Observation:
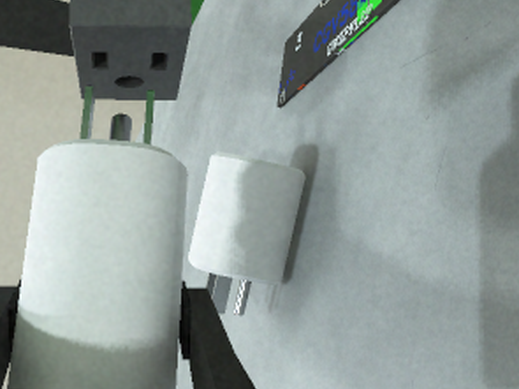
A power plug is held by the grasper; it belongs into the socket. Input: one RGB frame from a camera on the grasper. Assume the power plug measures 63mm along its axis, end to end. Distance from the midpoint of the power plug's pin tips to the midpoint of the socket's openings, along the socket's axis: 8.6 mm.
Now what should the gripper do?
Swing the power plug's tail end 4° right and 6° away from the camera, pivoting on its leading end. Move the power plug 1.7 mm right and 1.3 mm away from the camera. Then guide it straight in.
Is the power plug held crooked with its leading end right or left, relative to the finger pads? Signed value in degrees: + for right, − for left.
4
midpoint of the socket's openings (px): (129, 71)
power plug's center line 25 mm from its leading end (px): (111, 214)
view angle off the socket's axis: 66°
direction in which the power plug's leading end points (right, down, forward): [0.07, -0.94, 0.34]
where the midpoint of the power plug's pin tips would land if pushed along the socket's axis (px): (121, 68)
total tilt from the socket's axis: 7°
